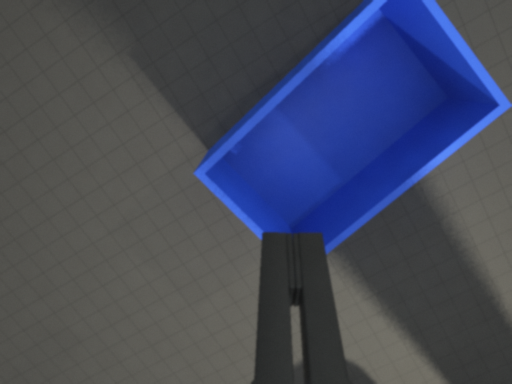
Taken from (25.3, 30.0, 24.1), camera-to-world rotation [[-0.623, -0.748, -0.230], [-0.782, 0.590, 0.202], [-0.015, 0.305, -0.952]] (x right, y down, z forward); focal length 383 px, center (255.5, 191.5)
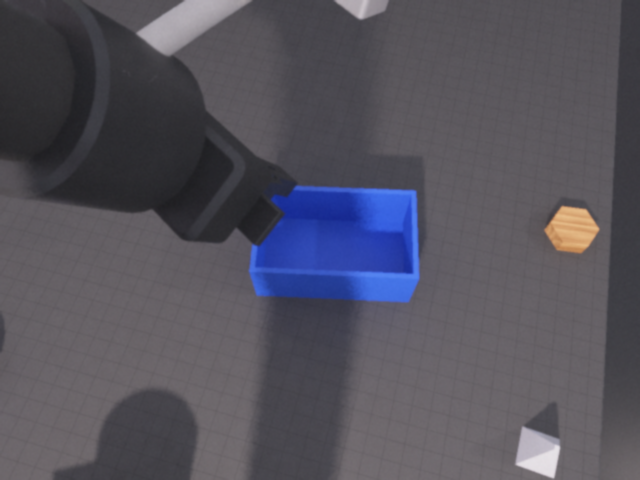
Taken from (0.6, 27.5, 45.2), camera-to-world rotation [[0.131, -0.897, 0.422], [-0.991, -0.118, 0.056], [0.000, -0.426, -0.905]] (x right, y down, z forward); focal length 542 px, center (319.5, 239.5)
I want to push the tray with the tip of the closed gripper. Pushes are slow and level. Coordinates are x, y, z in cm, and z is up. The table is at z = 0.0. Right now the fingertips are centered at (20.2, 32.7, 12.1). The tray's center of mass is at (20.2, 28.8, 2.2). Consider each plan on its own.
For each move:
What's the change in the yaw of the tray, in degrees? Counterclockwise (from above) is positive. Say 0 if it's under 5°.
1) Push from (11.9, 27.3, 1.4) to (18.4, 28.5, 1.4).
0
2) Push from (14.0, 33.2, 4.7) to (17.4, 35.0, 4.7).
-17
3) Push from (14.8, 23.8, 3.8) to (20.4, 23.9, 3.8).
28
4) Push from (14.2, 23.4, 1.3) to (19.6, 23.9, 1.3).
23
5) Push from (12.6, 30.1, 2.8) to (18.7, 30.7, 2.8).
-20
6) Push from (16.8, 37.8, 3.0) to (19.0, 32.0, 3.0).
0
